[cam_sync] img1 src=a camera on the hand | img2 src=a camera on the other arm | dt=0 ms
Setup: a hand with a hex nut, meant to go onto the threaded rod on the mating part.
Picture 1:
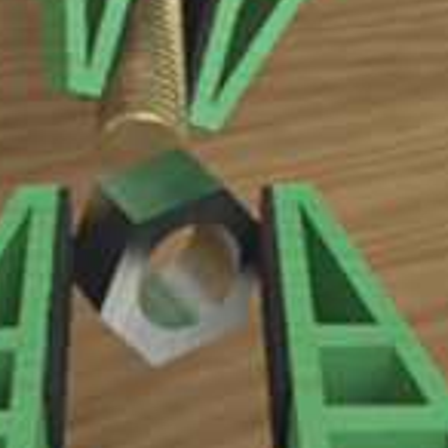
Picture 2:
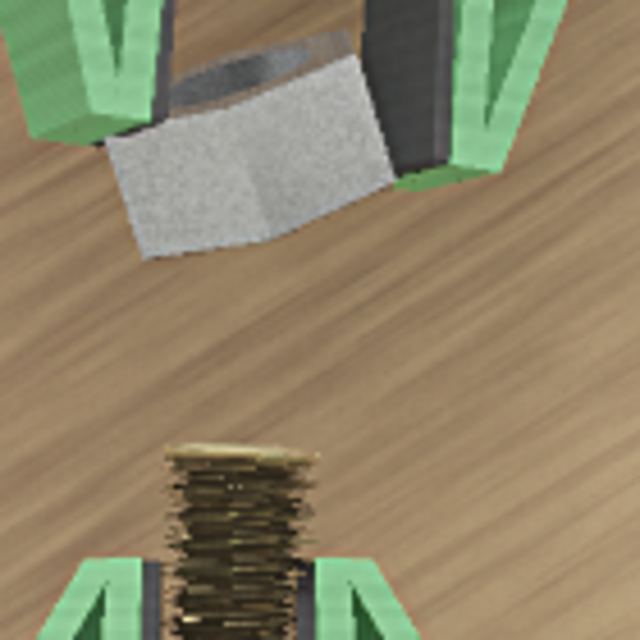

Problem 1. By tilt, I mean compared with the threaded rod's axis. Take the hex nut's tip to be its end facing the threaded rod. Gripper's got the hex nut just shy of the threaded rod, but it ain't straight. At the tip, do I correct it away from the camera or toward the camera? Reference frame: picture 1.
Toward
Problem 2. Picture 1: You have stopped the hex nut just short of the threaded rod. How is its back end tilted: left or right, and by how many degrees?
Right, 28°
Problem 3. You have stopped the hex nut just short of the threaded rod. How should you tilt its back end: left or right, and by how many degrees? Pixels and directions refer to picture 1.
Left, 28°
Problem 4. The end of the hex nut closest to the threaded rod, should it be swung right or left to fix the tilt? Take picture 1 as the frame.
It should be swung right.
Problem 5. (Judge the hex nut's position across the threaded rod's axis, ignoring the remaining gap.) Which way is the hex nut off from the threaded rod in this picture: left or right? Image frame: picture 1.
right
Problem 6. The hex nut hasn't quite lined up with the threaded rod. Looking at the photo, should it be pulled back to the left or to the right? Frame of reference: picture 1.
It should be pulled back to the left.
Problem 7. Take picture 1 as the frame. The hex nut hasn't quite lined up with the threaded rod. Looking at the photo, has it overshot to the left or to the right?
It has overshot to the right.
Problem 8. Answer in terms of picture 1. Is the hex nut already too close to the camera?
Yes
